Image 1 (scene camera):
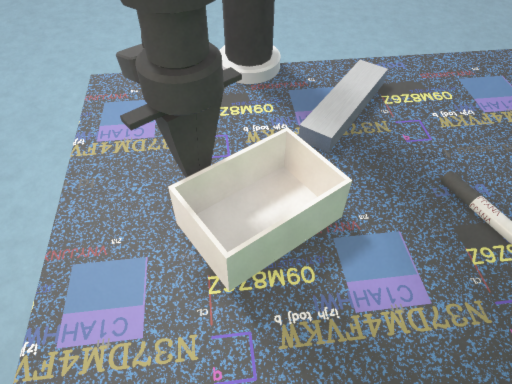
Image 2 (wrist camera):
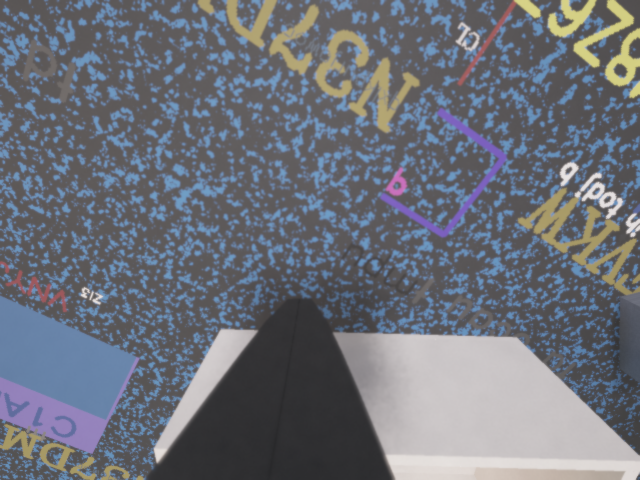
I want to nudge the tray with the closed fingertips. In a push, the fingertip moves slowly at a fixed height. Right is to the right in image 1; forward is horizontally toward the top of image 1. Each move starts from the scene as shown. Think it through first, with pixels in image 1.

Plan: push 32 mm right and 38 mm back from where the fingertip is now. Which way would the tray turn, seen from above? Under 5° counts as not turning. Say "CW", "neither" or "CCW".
Center of mass: (260, 207)
Path: (198, 185) to (227, 215)
Looking along the push, its line passes 27 mm right of the center of mass.
Pushing on the right turns it counterclockwise.
Answer: CCW

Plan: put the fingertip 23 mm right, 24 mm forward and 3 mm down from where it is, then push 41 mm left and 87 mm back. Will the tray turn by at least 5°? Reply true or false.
Center of mass: (260, 207)
Path: (221, 171) to (172, 238)
Looking along the push, its line passes 62 mm right of the center of mass.
Pushing on the right turns it counterclockwise.
Answer: true
